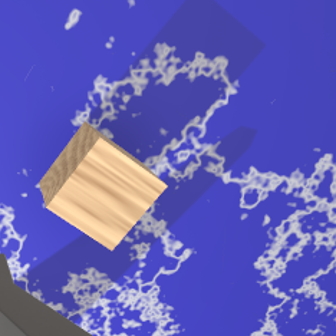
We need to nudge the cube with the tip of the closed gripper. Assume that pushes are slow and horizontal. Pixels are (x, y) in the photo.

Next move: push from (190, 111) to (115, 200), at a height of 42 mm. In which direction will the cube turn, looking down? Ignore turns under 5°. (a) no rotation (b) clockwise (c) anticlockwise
b
